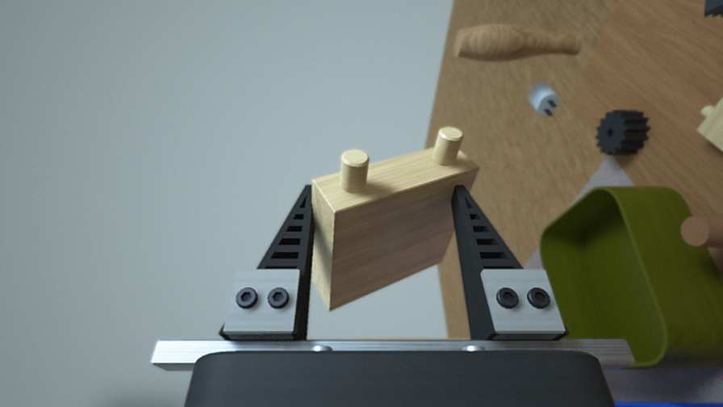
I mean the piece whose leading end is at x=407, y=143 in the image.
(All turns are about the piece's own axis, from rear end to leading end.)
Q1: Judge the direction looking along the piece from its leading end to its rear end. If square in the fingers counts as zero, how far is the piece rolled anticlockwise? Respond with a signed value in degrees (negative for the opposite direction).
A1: 29

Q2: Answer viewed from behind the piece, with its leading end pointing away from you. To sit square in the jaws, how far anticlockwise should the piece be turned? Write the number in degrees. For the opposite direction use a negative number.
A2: 29
